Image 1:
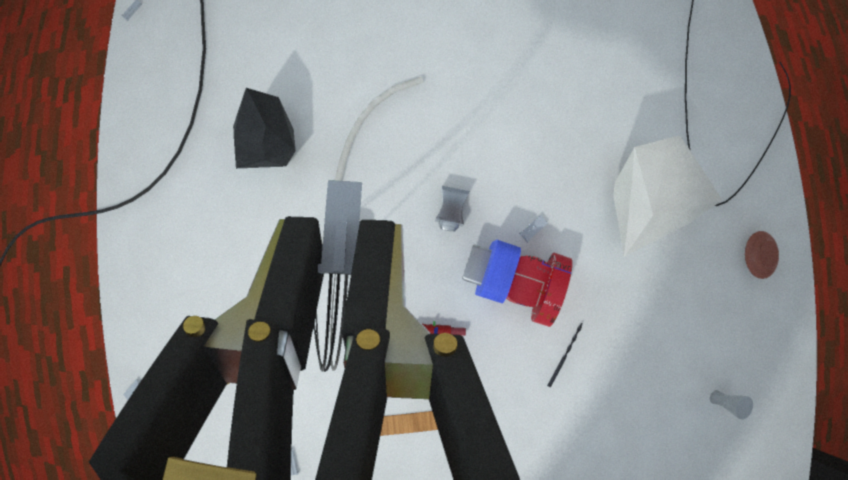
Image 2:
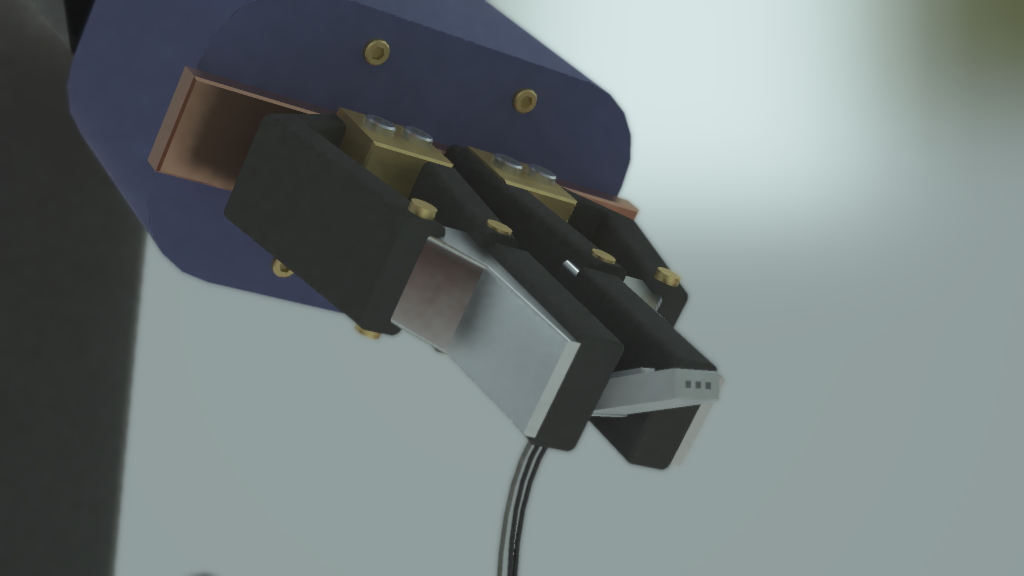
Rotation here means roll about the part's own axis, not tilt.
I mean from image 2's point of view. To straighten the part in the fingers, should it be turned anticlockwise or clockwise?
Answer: Clockwise

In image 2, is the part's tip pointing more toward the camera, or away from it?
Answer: Toward
